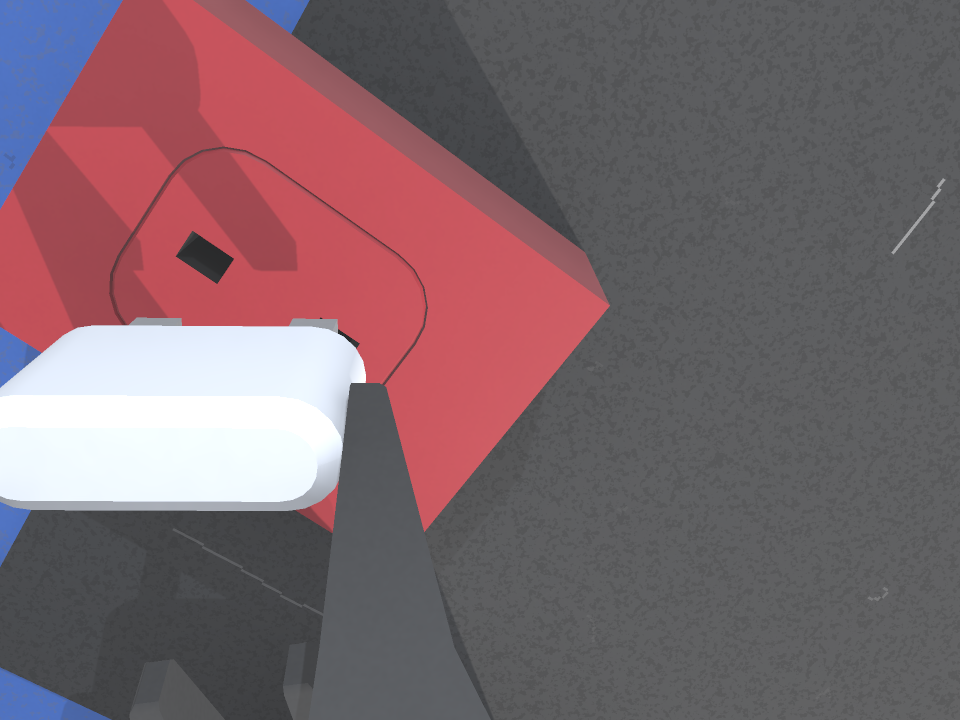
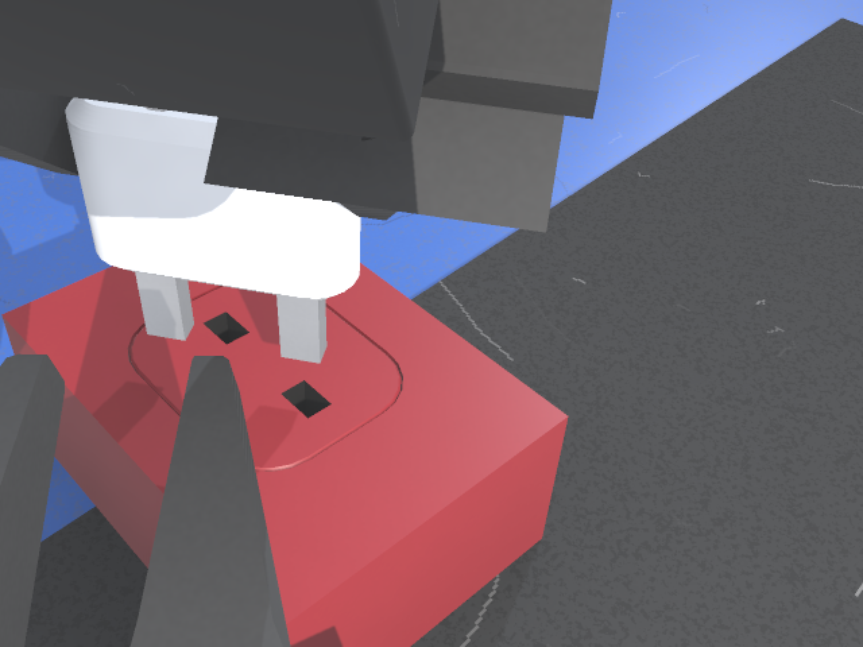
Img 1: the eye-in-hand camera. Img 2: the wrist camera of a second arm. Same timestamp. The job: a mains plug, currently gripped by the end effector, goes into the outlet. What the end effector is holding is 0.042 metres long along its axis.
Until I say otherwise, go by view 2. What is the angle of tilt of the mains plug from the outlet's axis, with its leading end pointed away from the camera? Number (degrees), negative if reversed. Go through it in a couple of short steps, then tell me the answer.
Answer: If it were straight, the mains plug would be seen about 47° from end-on
It's seen about 47° from end-on
Its back end leans 47 - 47 = 0°
=> 0

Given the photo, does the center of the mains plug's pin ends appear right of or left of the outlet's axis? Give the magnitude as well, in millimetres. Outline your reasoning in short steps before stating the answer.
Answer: Leading end at (237, 342), outlet at (264, 362)
Gap along the axis ≈ 6.0 mm
Pushed straight in, it lands at (240, 369)
Its miss has a component of 25.2 px left
Scale that way ≈ 6.2 px/mm
Offset = 25.2 / 6.2 = 4.1 mm
=> Left, 4.1 mm

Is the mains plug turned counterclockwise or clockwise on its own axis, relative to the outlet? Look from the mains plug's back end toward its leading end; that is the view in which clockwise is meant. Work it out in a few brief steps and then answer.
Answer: Across its leading end, its midline runs from (152, 328) to (323, 357)
Matched to the outlet, that would run from (187, 298) to (291, 391)
So it's rolled about 36° counterclockwise
=> Counterclockwise

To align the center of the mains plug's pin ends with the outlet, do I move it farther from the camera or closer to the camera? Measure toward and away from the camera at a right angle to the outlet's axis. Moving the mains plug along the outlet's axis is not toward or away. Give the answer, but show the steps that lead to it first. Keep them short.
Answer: View 2: leading end at (237, 342), outlet at (264, 362)
View 1: leading end at (238, 330), outlet at (269, 300)
Let g be the gap along the axis, d the offset away from view 2's camera, and s the offset to the right in view 2
s ≈ -4.1 mm
In view 2 it looks 3.5 mm out along the axis: 0.72 g + 0.69 d + 0.01 s = 3.5
In view 1 it looks 5.9 mm out along the axis: 0.35 g - 0.52 d - 0.78 s = 5.9
Solving: g = 6.0 mm, d = -1.1 mm
=> Farther
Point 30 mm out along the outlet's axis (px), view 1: (220, 374)
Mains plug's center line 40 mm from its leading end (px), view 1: (153, 454)
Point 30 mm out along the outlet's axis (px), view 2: (252, 212)
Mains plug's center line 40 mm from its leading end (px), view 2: (212, 121)
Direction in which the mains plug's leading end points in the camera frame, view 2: [-0.05, 0.74, 0.67]
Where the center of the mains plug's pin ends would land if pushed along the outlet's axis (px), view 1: (247, 317)
